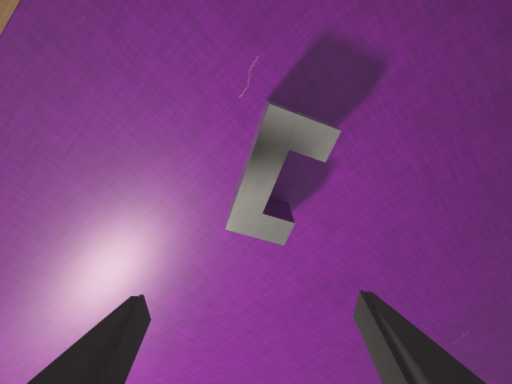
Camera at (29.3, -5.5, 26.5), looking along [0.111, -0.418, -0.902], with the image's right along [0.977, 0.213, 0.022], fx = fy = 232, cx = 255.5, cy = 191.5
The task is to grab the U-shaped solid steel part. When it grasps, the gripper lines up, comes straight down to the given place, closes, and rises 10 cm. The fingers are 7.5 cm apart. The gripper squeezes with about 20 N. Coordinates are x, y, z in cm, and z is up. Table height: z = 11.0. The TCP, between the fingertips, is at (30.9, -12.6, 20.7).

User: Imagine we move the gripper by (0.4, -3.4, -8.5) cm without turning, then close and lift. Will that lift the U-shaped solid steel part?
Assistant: No

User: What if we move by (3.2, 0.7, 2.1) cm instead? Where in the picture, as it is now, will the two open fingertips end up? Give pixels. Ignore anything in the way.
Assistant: (235, 368) and (497, 362)
